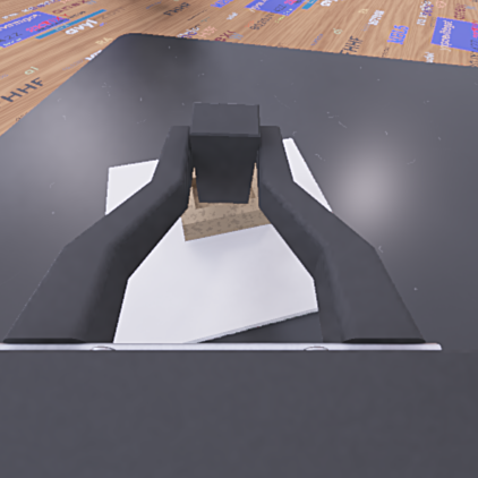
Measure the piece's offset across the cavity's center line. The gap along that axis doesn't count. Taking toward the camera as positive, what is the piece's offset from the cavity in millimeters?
8.6 mm
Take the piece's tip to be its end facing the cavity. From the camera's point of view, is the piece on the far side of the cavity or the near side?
The near side
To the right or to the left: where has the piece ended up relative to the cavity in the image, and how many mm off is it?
To the right, 0.9 mm
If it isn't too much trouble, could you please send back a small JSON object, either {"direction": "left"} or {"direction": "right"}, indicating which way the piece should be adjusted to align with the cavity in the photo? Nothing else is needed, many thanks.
{"direction": "left"}
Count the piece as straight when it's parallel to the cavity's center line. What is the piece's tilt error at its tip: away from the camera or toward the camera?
The tip is off by 16° away from the camera.
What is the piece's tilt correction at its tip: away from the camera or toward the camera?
The tip needs 16° toward the camera.
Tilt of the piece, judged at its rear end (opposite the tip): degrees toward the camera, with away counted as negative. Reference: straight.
16°
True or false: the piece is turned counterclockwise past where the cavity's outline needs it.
False
